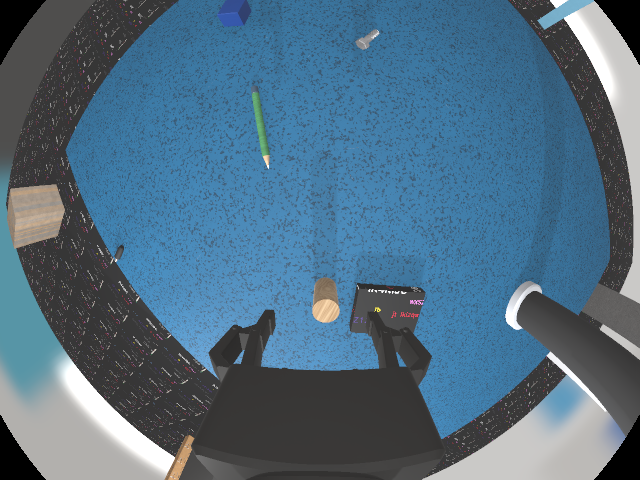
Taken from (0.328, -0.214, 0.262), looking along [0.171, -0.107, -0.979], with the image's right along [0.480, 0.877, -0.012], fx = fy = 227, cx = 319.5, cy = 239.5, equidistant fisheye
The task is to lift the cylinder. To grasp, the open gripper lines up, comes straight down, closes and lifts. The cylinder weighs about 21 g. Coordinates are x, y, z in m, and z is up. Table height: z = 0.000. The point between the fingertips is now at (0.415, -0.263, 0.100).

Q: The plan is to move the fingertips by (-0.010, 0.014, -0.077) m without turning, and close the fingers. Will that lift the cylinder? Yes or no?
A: No

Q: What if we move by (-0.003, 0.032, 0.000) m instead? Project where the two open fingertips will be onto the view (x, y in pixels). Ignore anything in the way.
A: (306, 300) and (399, 299)

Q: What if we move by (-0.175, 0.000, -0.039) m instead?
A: (197, 145) and (270, 137)

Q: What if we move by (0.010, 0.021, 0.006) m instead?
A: (303, 321) and (395, 320)

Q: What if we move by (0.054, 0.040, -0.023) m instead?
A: (344, 330) and (417, 326)

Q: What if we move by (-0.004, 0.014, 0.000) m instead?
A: (286, 308) and (379, 308)

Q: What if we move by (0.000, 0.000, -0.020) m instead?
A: (279, 306) and (362, 307)

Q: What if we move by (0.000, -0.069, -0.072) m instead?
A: (240, 307) and (302, 311)

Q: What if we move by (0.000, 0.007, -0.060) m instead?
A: (291, 286) and (362, 287)
